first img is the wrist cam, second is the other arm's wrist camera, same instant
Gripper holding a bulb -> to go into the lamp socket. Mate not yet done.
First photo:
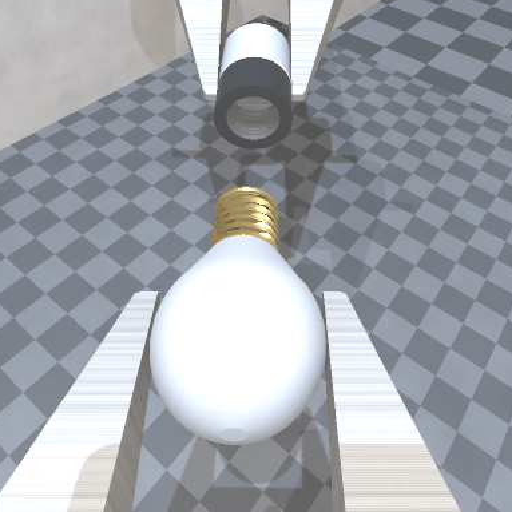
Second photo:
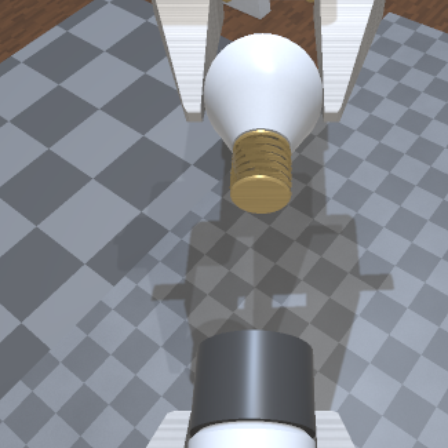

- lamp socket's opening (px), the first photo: [253, 118]
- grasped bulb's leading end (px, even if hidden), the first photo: [246, 207]
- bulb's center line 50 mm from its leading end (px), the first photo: [235, 399]
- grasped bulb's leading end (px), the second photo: [260, 197]
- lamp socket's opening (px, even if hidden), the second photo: [255, 352]
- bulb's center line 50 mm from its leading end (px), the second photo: [264, 70]
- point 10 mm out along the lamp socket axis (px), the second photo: [256, 312]
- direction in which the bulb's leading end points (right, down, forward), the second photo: [0.00, 0.83, -0.56]
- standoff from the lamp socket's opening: 42.6 mm
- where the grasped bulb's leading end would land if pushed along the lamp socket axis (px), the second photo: [255, 349]
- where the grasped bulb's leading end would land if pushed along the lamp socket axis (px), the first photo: [252, 113]
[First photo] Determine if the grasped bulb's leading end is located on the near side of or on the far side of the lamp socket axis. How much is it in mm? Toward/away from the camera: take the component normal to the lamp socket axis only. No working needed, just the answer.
near side, 2.1 mm
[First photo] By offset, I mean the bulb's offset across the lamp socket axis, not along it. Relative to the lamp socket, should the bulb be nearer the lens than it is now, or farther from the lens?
Farther
